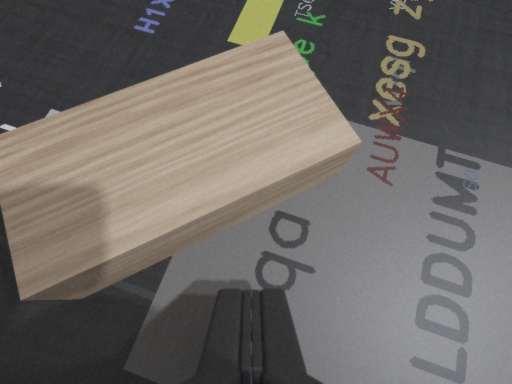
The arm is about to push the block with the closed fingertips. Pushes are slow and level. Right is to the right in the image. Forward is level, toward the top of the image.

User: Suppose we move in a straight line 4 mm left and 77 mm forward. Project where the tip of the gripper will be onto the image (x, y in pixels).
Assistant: [242, 117]

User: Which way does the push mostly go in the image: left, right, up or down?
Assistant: up

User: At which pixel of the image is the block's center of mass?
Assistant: [185, 160]

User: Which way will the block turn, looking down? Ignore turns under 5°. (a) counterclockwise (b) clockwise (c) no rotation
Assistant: a
